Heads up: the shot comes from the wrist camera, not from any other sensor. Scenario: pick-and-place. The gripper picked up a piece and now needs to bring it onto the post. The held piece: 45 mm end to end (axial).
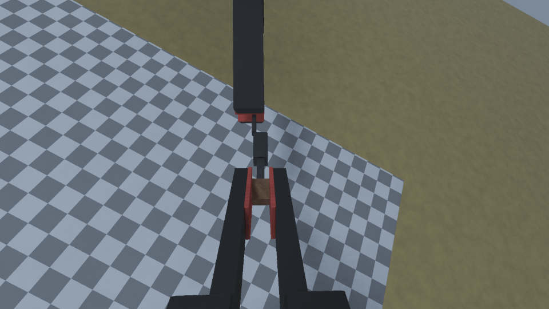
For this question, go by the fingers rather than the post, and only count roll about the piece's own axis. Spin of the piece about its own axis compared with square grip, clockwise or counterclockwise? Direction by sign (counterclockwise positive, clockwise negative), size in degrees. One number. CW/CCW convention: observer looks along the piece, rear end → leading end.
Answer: 0.0
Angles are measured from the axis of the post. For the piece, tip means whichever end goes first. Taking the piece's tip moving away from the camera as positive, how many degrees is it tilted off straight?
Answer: 4.1°
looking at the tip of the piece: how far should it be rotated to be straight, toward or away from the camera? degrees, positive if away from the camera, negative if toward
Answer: -4.1°
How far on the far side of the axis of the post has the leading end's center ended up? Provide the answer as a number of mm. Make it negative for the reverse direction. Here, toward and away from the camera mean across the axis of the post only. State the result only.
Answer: -1.8
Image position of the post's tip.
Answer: (254, 133)
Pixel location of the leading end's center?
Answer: (260, 137)
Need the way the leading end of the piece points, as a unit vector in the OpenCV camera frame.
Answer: [-0.03, -0.87, 0.48]
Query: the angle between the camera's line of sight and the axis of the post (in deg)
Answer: 60.4
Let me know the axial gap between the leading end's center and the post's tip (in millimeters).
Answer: 3.8
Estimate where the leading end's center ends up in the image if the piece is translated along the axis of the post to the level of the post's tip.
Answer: (260, 132)
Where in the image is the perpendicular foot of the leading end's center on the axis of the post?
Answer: (254, 138)
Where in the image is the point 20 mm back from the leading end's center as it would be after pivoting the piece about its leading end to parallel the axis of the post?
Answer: (260, 165)
